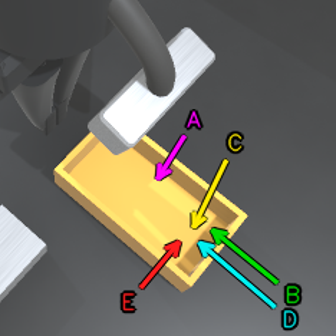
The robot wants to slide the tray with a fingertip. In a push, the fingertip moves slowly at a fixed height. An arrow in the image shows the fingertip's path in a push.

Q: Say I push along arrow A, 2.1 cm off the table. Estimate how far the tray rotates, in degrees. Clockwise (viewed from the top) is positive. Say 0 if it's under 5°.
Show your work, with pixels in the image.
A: The push goes from [183, 136] to [158, 177].
In the image, it goes mostly down.
The center of mass is at [145, 199]. Projected to the push's height, it's at [148, 194].
The push's line passes through the center of mass.
Pushing down, through the center of mass, slides it with almost no turn.
Answer: 0
